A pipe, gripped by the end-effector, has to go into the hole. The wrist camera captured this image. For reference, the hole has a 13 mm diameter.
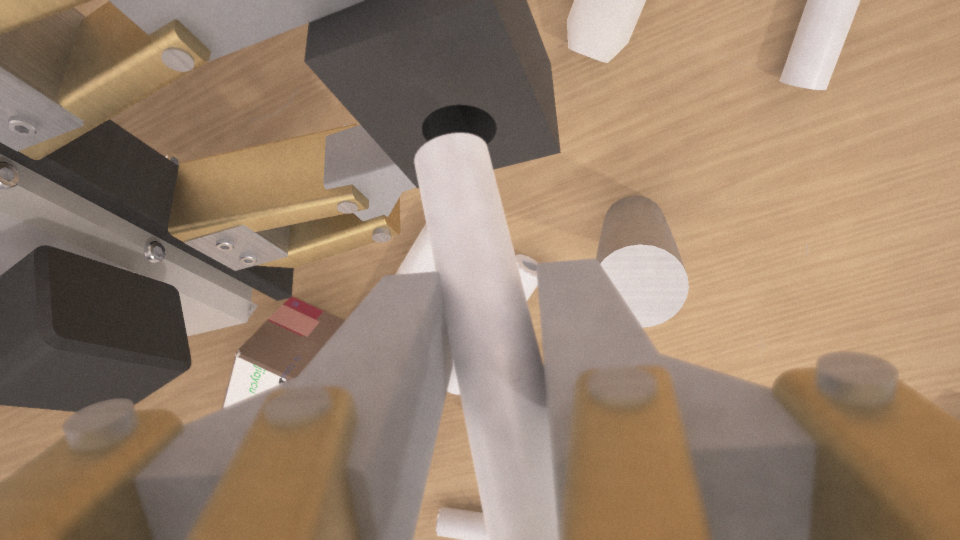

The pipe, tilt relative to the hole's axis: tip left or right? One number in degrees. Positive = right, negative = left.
-10
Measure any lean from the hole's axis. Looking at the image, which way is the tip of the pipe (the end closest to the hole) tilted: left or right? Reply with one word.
left
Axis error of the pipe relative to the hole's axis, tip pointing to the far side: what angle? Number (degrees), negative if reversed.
-1
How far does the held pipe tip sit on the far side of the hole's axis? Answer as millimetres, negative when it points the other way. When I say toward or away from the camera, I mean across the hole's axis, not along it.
-10.2
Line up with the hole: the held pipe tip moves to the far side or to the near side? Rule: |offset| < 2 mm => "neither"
far side
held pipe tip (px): [451, 156]
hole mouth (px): [459, 129]
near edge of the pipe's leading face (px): [450, 133]
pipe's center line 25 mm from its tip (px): [486, 312]
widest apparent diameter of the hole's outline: 75 px
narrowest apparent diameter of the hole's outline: 48 px
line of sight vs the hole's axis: 52°
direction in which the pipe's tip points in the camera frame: [-0.21, -0.90, 0.39]
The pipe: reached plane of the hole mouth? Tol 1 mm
no
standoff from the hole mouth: 12.9 mm
